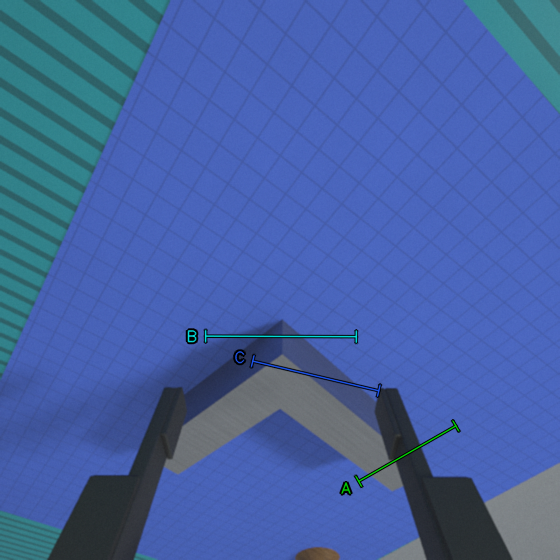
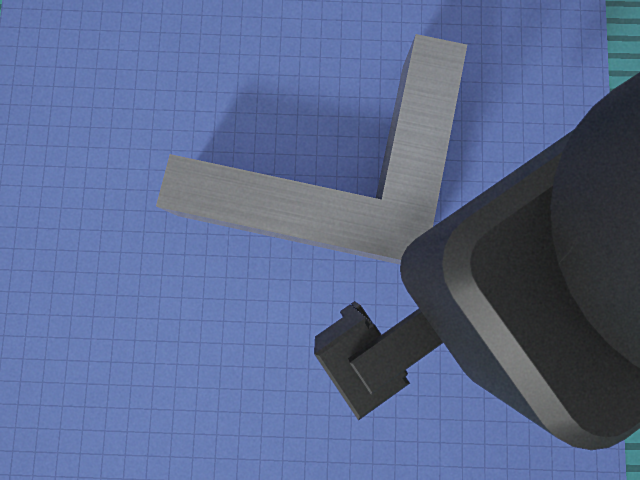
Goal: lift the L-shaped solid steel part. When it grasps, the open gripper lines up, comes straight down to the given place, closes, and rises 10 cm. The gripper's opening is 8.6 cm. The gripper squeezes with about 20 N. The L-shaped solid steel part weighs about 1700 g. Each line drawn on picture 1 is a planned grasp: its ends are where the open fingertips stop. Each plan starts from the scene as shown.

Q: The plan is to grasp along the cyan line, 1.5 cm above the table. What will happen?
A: It slips out as the fingers close.

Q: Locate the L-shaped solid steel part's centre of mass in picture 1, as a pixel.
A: (289, 411)

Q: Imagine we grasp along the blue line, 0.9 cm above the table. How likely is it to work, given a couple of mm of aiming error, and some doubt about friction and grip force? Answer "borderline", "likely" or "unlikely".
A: unlikely
